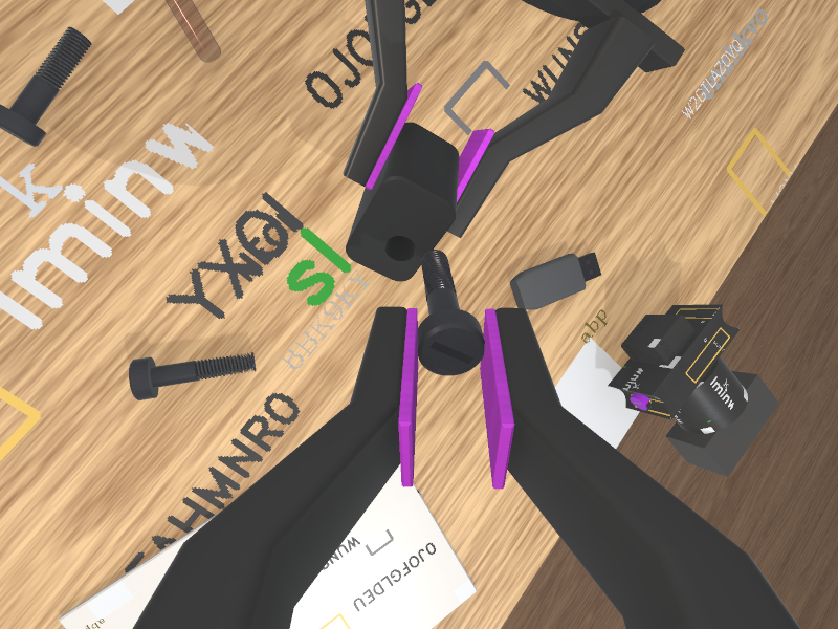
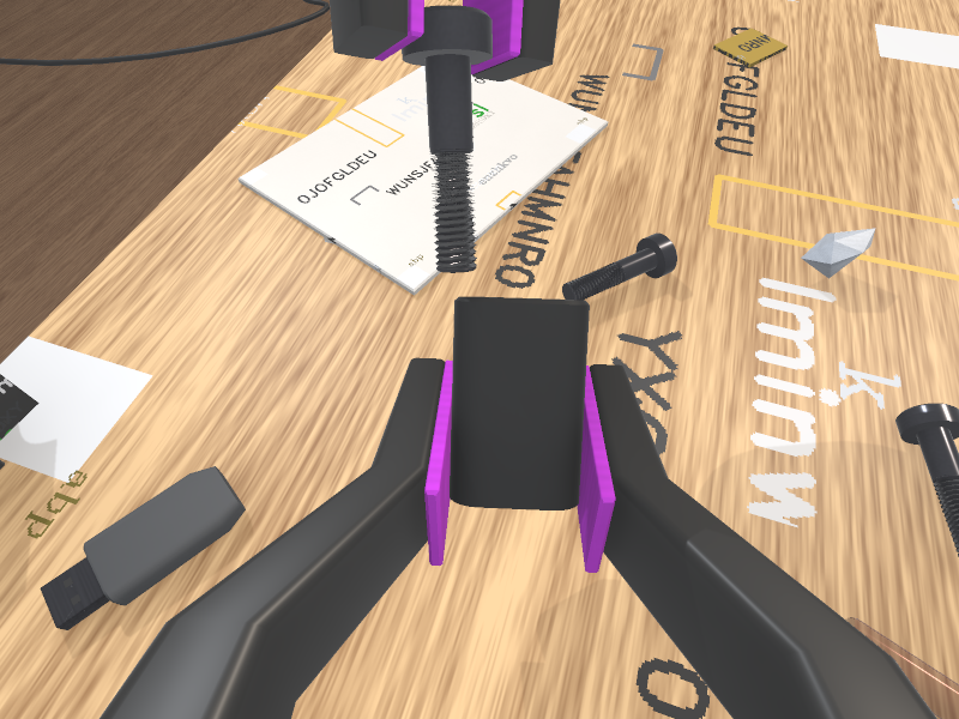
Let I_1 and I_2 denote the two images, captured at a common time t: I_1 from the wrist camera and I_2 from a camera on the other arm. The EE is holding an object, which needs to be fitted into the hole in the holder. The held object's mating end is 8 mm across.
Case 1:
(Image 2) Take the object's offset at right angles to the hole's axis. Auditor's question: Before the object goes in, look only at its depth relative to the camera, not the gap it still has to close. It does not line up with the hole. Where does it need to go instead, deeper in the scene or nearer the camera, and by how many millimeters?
Deeper in the scene, 5.0 mm
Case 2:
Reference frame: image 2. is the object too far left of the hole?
yes
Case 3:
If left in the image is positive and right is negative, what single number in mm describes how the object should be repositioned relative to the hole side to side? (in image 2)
-9.4 mm
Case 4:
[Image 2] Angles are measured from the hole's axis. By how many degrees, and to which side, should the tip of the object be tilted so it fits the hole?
3° to the left
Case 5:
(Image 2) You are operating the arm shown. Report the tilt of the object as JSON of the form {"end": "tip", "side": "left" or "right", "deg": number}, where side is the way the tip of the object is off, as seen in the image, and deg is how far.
{"end": "tip", "side": "right", "deg": 3}
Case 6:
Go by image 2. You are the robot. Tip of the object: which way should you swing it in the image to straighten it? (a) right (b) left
b
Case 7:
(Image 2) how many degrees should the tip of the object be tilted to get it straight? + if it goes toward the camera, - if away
+13°
